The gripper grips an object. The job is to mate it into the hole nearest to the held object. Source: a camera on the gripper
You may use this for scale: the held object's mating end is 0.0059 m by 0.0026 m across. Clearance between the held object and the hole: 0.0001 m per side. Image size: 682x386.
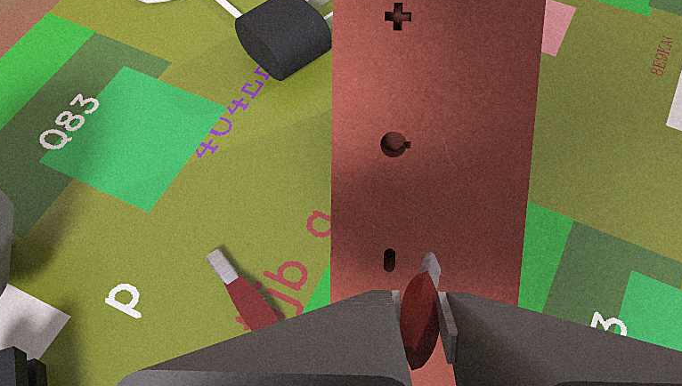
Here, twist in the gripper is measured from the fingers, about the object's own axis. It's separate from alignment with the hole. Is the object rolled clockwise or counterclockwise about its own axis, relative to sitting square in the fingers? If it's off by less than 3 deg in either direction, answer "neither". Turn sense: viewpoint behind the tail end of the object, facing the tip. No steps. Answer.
Counterclockwise

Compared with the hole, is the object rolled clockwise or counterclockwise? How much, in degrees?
25 deg counterclockwise

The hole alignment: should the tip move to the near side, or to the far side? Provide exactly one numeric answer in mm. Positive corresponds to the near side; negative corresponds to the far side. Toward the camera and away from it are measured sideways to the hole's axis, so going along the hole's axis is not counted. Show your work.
Tip at (432, 262), hole at (389, 260)
Gap along the axis ≈ 9.1 mm
Pushed straight in, it lands at (428, 250)
Its miss has a component of 3.4 px to the near side
Scale that way ≈ 3.86 px/mm
Offset = 3.4 / 3.86 = 0.9 mm
Final answer: -0.9
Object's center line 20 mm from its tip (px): (424, 298)
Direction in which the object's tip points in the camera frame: [0.18, -0.26, 0.95]
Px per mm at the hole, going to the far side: 3.8
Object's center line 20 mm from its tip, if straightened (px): (442, 297)
